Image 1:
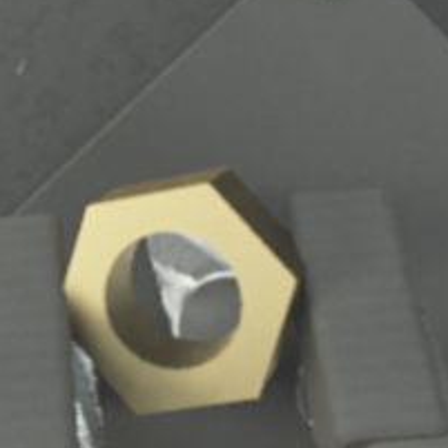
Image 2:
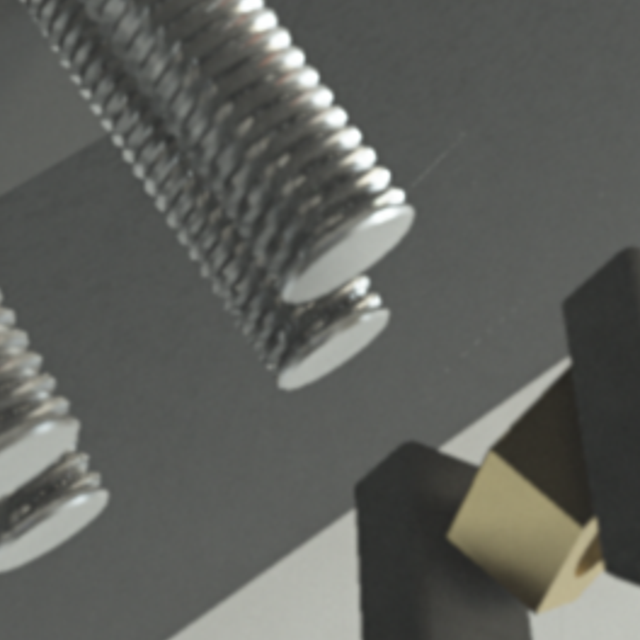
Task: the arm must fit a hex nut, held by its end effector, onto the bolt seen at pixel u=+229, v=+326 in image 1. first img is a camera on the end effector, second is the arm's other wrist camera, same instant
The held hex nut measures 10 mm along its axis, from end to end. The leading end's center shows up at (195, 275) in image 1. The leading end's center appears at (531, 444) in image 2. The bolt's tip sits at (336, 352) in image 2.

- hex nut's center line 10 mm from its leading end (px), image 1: (172, 300)
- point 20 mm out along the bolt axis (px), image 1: (254, 384)
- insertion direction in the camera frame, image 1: [0.03, -0.09, 1.00]
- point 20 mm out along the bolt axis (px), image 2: (468, 546)
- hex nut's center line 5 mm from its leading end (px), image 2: (575, 481)
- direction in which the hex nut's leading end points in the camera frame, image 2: [-0.71, -0.57, 0.41]
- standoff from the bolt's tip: 15.7 mm
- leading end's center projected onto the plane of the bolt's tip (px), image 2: (429, 300)
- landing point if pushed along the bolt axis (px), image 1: (180, 240)

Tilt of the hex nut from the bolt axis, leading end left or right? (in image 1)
right

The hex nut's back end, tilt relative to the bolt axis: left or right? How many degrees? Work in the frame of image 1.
left, 17 degrees

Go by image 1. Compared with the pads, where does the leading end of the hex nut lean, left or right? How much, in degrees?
right, 17 degrees

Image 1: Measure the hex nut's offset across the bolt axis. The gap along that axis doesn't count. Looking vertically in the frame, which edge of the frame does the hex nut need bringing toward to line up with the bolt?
The bottom edge

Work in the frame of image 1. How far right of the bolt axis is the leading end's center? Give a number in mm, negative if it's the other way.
-5.2

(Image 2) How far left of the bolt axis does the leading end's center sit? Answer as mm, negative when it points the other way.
-9.4
